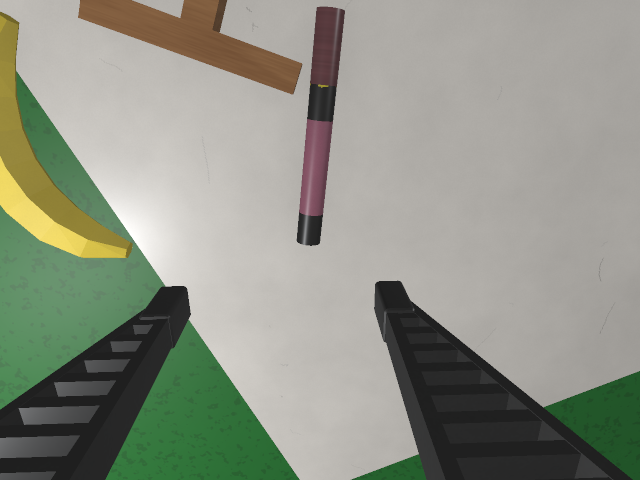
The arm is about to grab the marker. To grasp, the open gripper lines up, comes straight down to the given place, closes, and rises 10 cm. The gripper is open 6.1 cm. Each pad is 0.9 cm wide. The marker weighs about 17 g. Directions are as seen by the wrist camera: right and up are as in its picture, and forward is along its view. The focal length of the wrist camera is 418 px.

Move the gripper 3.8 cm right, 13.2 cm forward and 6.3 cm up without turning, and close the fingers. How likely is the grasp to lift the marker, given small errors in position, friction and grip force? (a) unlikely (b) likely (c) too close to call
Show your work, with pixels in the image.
Open fingertips: [312, 174] and [407, 172]
Their height above the table: 0.6 cm
Way in: a finger hits the marker at [312, 184].
Answer: a

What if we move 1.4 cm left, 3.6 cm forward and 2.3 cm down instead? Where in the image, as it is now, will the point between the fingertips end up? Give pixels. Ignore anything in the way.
[255, 342]

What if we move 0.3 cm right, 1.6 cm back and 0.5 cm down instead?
[287, 322]
